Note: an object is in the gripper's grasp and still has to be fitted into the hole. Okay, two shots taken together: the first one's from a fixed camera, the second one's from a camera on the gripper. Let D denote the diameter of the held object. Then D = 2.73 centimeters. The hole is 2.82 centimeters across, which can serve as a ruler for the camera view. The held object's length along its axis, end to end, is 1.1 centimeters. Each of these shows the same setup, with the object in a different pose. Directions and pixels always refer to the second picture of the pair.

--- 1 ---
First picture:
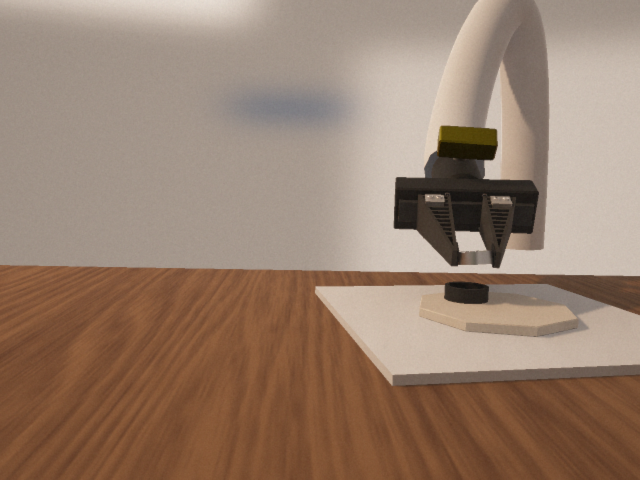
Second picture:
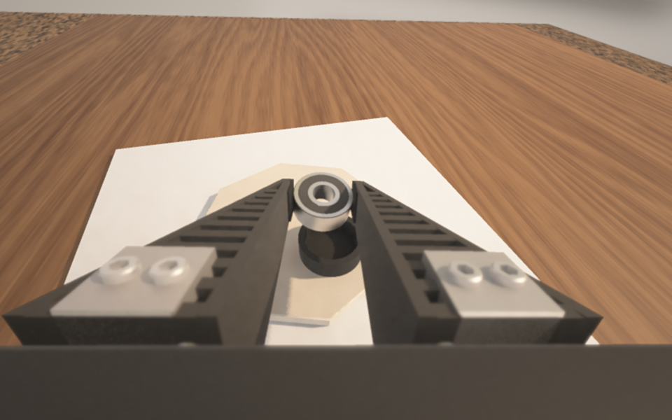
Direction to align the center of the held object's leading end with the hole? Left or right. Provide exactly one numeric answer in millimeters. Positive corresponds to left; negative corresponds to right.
-5.7
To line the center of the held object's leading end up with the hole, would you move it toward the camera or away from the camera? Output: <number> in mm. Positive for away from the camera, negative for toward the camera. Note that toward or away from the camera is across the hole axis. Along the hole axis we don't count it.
-2.9
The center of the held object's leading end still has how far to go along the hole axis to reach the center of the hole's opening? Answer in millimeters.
18.6 mm

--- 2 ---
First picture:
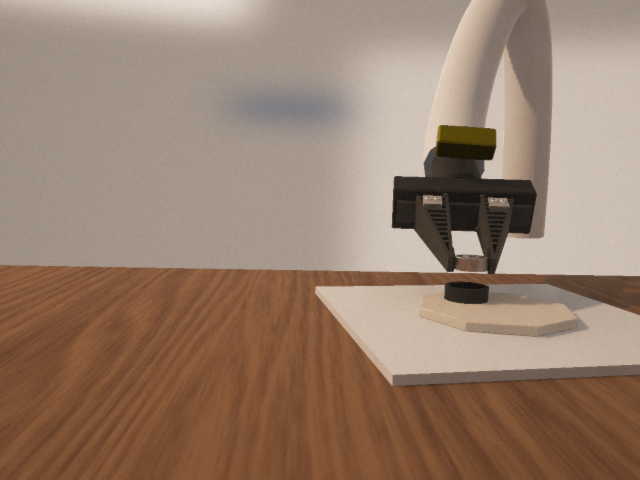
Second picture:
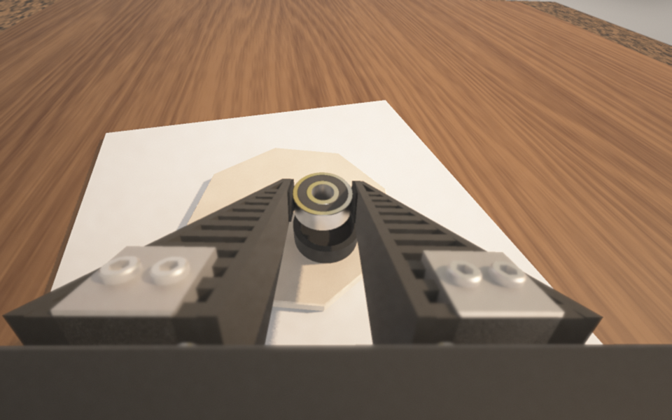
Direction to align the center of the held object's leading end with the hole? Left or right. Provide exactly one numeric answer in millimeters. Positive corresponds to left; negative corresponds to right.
-2.5
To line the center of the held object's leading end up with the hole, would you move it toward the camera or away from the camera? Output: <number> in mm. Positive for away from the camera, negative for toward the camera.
1.1
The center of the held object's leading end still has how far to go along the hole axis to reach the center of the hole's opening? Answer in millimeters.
13.4 mm
